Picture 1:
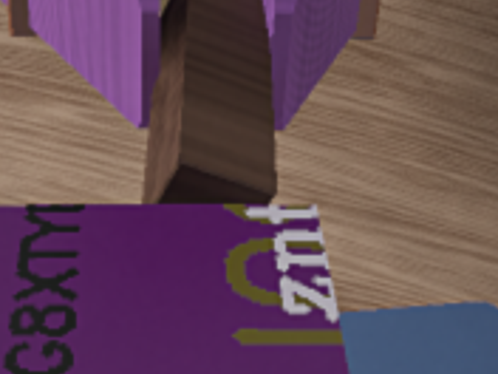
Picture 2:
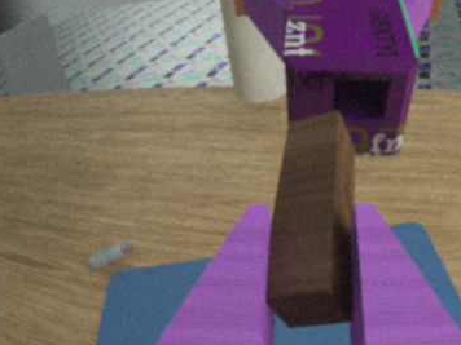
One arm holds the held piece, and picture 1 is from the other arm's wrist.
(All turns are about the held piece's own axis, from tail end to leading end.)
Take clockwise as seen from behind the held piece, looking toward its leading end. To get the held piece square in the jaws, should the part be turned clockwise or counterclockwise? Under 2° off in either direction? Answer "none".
Clockwise
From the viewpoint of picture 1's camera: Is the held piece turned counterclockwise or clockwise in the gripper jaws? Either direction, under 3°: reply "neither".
Clockwise
